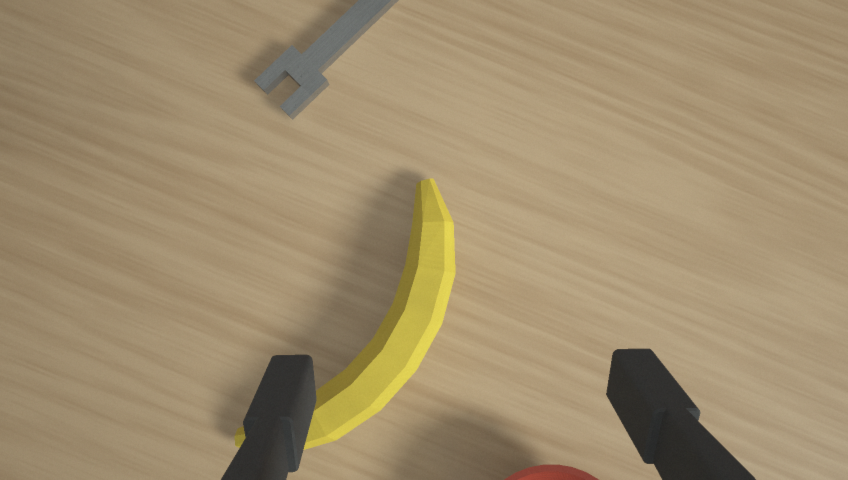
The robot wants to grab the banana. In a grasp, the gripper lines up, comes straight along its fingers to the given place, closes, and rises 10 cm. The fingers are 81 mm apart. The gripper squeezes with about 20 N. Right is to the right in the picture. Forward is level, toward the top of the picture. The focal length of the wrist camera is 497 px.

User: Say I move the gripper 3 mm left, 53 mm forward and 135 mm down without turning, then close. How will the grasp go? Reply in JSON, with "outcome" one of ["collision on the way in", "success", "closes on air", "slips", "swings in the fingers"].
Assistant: {"outcome": "success"}

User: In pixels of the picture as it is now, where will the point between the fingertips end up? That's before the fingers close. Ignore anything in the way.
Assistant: (432, 227)
